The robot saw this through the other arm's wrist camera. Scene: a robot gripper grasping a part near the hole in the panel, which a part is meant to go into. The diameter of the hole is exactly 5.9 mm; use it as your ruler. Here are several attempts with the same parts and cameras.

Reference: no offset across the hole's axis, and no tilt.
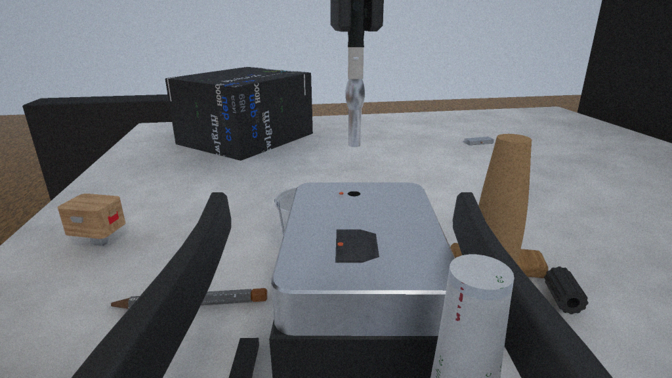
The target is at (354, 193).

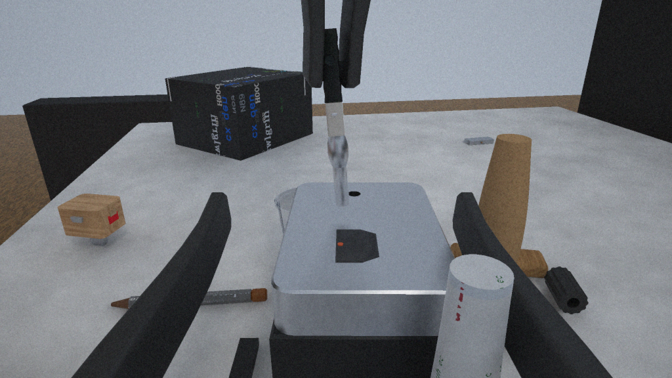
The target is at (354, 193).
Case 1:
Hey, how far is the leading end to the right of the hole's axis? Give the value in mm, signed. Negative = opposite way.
-4.8
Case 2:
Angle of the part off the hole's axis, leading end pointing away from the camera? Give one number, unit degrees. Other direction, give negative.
-2
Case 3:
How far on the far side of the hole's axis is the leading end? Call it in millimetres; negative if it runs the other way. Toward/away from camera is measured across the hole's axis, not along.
-23.8

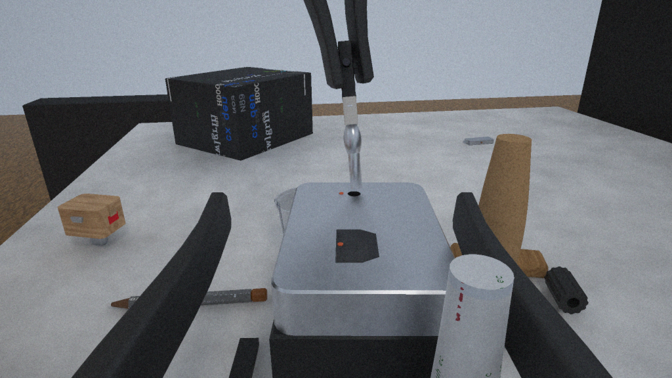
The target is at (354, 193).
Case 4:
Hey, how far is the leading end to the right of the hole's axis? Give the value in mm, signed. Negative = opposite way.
1.1
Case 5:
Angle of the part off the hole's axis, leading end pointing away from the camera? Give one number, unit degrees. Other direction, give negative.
-20
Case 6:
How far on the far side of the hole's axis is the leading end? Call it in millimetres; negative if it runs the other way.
0.3

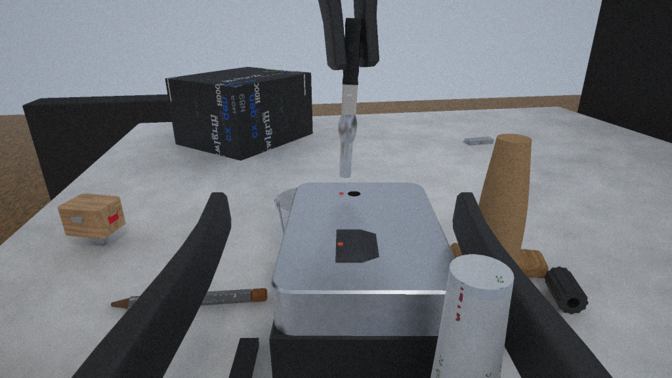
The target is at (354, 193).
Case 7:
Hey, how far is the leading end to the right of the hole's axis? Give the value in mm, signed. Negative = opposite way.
-4.1
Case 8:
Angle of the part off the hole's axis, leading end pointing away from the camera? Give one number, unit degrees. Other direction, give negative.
1
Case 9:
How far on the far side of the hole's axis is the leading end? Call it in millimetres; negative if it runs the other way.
-0.7

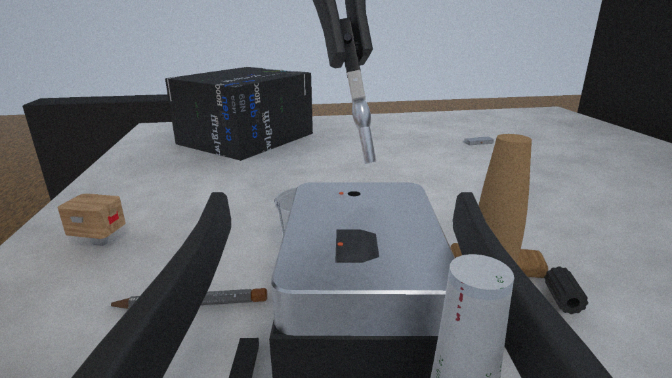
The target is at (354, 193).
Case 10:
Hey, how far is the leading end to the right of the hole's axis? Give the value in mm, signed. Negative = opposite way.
7.1
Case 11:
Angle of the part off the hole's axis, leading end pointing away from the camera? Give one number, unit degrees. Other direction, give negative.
-25
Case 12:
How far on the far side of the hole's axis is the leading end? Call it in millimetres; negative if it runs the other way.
2.4

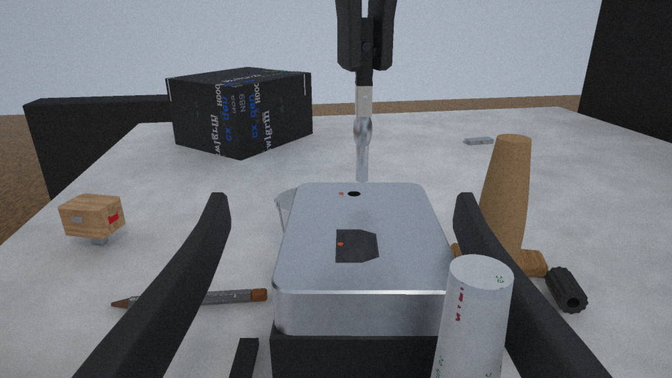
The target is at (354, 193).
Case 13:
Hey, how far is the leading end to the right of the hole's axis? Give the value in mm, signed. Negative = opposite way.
3.4
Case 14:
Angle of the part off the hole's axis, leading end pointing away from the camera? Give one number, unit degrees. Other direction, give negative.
0
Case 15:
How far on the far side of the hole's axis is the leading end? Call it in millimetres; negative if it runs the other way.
-6.3

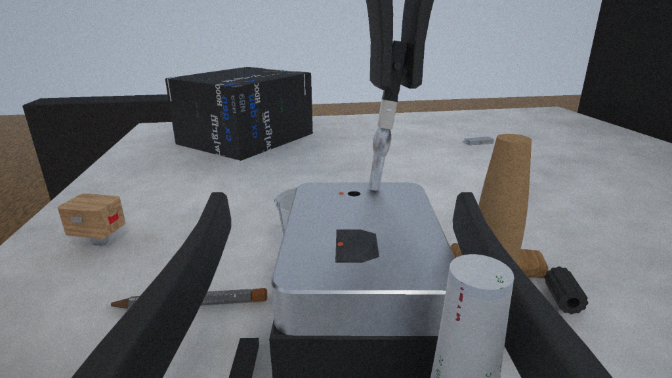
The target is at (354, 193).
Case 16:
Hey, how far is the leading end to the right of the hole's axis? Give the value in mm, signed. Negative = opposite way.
8.8
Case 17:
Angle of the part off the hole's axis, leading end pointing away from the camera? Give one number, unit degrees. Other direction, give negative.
-9
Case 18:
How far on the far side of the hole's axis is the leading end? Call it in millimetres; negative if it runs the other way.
4.4
